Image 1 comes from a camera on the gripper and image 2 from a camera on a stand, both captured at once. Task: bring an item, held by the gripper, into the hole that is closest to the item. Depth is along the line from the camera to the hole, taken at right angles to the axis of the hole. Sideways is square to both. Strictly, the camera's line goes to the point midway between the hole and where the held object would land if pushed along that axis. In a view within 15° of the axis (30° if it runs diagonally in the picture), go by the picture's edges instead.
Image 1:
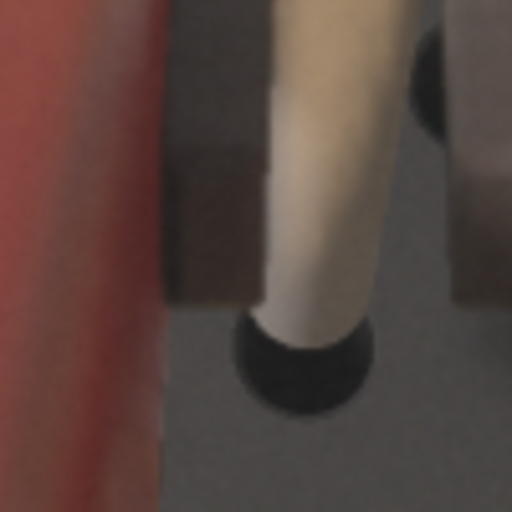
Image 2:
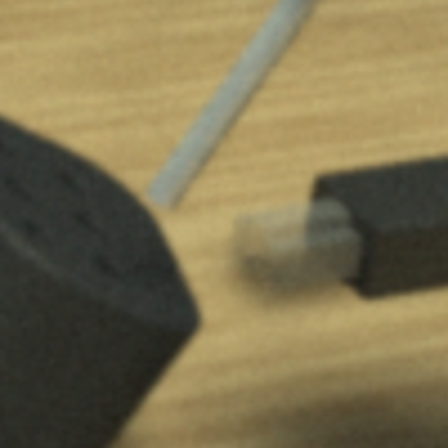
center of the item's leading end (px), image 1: [308, 285]
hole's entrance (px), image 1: [307, 345]
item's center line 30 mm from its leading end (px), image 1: [339, 46]
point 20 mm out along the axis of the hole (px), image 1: [306, 235]
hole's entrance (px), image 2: [111, 267]
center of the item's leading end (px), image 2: [159, 201]
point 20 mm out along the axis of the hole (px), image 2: [206, 139]
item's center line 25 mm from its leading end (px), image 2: [277, 33]
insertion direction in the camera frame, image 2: [-0.49, 0.79, 0.37]
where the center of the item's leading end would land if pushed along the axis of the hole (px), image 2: [110, 266]
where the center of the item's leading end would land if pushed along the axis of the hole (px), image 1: [308, 339]
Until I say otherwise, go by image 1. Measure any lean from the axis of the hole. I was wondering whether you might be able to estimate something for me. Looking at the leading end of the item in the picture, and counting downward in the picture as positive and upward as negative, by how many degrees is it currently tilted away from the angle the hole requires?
+2°
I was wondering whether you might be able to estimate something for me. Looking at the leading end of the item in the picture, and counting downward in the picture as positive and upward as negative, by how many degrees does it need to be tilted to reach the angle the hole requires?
-2°
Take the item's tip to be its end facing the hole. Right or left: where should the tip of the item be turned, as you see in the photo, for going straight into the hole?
right
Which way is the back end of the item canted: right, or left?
It's canted right.
